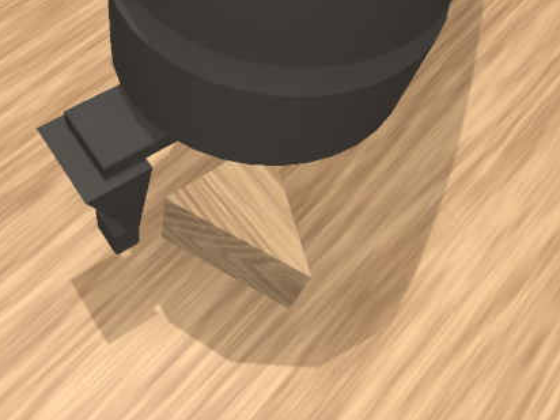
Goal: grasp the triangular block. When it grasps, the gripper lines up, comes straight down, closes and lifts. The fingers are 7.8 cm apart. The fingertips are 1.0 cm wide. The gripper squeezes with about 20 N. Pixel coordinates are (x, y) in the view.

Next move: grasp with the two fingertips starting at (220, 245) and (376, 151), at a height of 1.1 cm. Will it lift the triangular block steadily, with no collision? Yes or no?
No
